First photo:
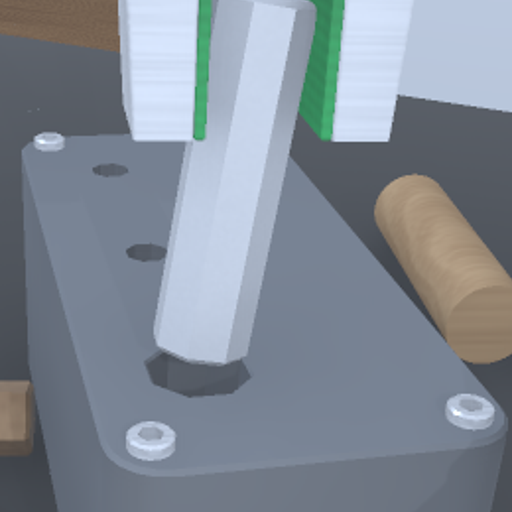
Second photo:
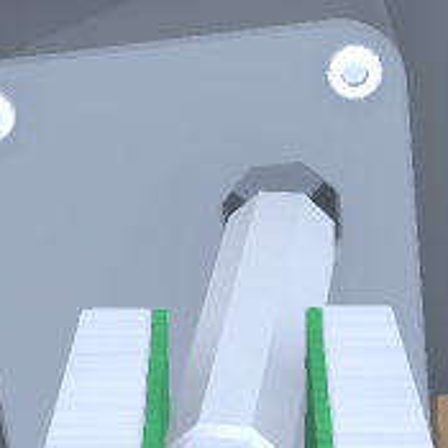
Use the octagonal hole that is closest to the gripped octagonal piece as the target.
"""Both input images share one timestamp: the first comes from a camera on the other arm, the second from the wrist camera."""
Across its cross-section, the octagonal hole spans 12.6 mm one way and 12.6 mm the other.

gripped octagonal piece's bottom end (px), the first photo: (198, 349)
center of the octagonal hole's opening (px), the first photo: (198, 368)
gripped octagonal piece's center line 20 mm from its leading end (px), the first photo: (227, 198)
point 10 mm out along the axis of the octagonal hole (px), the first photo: (202, 299)
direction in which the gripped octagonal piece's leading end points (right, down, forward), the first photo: [-0.17, 0.92, 0.36]
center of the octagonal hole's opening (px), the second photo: (281, 220)
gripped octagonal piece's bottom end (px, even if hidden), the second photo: (282, 235)
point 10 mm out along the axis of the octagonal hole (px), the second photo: (284, 256)
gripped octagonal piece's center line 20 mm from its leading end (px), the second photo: (259, 334)
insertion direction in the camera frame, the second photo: [0.03, -0.46, 0.89]
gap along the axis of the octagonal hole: 2 mm
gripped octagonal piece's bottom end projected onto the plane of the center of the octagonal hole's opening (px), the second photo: (281, 226)
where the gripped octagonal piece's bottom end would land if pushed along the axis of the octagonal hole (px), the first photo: (197, 365)
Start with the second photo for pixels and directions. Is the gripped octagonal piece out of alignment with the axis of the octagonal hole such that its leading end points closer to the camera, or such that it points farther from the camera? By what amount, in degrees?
7° closer
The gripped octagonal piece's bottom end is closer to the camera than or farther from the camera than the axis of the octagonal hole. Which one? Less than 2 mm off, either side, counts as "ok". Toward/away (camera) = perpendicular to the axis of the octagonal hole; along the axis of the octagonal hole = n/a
ok
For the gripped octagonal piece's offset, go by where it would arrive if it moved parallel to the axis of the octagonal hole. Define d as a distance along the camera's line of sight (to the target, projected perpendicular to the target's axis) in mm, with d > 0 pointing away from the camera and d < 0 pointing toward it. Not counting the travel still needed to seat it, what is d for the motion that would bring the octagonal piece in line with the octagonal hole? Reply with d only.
-1
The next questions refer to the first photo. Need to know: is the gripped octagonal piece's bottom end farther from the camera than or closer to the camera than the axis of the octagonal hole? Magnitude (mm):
1 mm farther
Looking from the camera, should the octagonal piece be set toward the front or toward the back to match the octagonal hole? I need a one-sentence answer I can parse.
It should be set toward the front.
